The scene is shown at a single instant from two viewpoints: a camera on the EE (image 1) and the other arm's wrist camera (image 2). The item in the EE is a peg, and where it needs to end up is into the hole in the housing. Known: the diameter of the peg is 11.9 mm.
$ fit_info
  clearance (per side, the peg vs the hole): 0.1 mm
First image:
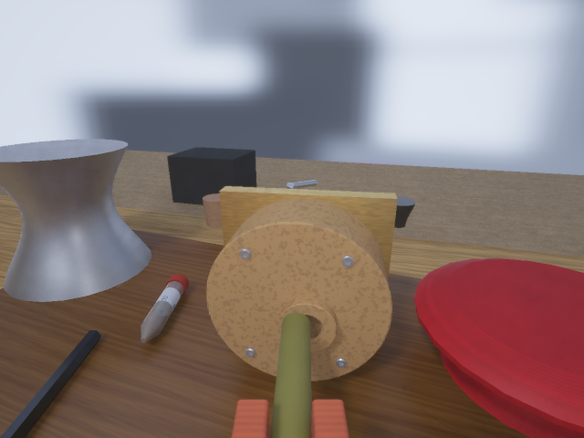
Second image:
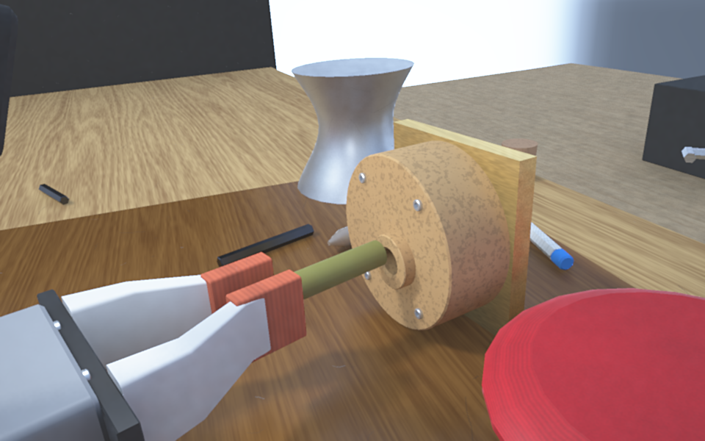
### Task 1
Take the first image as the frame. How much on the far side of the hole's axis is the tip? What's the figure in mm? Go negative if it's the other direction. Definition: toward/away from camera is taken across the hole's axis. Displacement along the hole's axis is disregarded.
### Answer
-3.0

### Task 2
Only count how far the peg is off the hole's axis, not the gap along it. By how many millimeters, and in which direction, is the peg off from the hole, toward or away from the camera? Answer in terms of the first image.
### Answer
3.0 mm toward the camera

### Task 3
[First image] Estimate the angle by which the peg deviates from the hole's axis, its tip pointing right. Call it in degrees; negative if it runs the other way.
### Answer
-6
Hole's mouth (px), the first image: [306, 329]
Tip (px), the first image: [296, 324]
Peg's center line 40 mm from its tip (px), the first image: [292, 406]
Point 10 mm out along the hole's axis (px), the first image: [304, 345]
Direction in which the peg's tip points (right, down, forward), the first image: [0.04, -0.37, 0.93]
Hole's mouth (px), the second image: [388, 262]
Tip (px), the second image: [378, 252]
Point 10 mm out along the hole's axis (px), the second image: [369, 268]
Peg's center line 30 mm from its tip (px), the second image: [322, 275]
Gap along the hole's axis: 2.2 mm
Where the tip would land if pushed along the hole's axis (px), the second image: [382, 251]
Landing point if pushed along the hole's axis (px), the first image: [296, 321]

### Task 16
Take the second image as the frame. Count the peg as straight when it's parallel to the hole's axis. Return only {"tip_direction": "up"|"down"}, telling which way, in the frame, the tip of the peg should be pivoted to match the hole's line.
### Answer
{"tip_direction": "down"}

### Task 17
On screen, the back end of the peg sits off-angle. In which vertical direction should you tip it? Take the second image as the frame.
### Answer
Up
